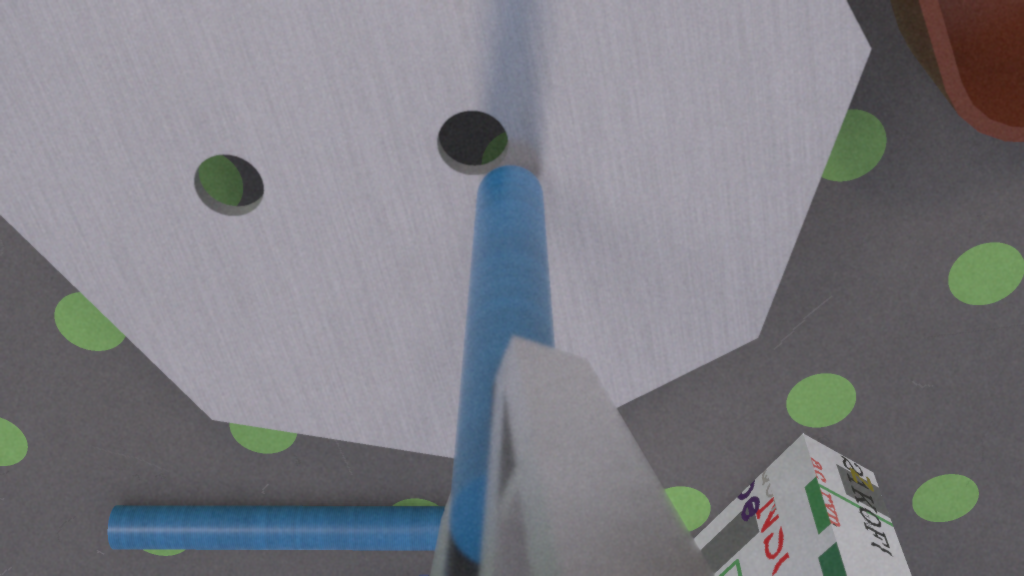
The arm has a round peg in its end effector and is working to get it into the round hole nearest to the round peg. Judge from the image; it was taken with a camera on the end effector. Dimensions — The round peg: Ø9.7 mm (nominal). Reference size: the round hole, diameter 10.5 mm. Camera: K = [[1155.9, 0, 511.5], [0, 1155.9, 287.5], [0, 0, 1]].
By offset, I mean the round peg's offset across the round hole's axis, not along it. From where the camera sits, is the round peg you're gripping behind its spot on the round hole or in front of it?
Behind
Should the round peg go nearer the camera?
Yes
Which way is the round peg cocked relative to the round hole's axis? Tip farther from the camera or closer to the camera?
Farther
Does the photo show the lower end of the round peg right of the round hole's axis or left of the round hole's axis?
Right
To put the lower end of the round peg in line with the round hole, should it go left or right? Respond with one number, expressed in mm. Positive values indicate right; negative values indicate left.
-5.9
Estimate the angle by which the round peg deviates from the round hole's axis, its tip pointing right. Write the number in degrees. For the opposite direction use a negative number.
0
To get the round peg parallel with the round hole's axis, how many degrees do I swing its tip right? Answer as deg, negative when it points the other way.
0
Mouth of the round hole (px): (472, 143)
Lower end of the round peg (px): (510, 197)
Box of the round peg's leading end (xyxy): [477, 165, 543, 228]
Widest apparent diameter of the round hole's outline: 72 px
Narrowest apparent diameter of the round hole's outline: 64 px
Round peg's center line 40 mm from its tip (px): (509, 311)
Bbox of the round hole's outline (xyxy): [437, 110, 508, 175]
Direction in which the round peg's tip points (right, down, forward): [0.00, -0.40, 0.92]
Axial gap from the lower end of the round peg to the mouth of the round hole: 5.0 mm
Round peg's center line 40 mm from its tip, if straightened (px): (506, 360)
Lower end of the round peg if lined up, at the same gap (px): (471, 158)
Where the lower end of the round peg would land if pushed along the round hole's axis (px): (510, 181)
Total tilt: 10 degrees
